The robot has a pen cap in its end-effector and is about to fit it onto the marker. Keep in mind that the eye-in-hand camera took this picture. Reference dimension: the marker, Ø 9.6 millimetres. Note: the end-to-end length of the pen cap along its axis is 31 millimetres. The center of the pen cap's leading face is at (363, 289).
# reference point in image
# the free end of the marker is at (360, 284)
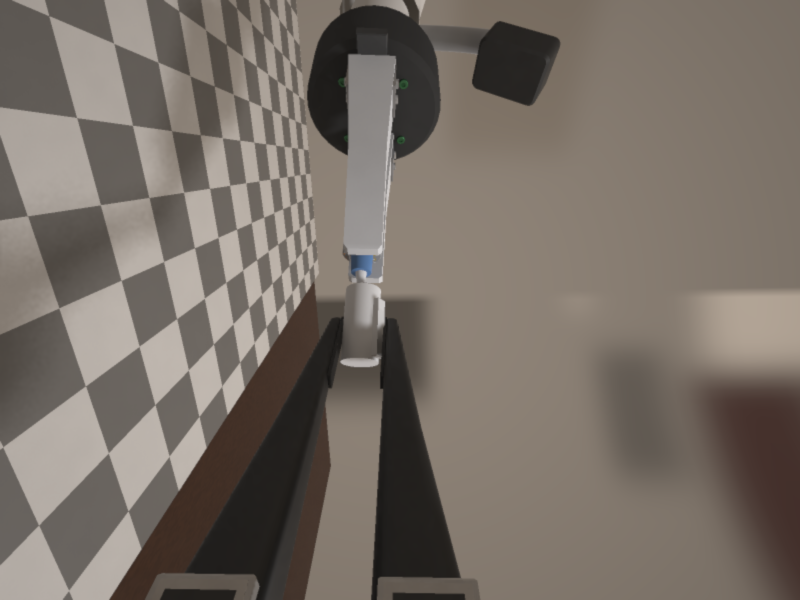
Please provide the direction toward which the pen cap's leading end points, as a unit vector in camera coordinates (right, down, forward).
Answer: [0.01, -0.91, 0.41]
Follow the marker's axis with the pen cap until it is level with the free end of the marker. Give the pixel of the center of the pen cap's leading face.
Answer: (363, 284)
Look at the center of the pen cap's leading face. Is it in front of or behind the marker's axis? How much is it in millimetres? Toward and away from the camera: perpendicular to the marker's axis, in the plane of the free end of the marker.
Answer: 0.4 mm in front
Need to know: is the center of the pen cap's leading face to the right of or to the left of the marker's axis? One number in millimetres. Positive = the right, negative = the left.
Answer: 1.4
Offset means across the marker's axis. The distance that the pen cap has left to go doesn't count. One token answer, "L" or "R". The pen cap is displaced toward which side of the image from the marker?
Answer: R
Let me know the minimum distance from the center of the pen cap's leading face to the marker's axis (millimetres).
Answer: 1.5
